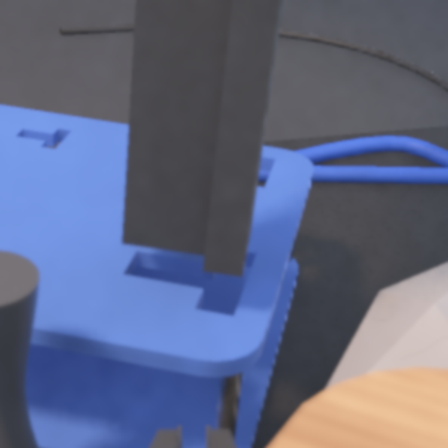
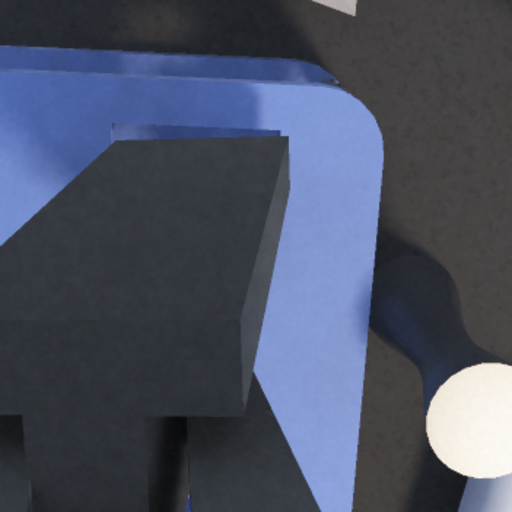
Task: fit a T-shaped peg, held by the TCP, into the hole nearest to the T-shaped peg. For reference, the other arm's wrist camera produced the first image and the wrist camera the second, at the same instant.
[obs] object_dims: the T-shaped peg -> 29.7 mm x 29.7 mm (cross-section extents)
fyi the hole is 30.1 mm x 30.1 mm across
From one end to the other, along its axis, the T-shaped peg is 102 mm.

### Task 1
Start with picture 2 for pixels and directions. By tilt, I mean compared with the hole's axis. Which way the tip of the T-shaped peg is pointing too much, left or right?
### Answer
It points too much to the right.
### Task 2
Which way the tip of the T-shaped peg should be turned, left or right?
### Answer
It should be turned to the left.
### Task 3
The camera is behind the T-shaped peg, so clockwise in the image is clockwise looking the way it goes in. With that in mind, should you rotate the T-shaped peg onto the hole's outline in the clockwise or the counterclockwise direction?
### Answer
Rotate it in the clockwise direction.
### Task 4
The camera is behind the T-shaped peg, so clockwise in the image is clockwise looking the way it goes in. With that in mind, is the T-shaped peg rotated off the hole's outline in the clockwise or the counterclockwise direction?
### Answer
It's rotated off in the counterclockwise direction.
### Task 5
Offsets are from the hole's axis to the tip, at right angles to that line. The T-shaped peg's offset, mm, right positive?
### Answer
2 mm
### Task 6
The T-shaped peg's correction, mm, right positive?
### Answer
-2 mm
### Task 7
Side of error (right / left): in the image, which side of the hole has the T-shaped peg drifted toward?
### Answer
Right
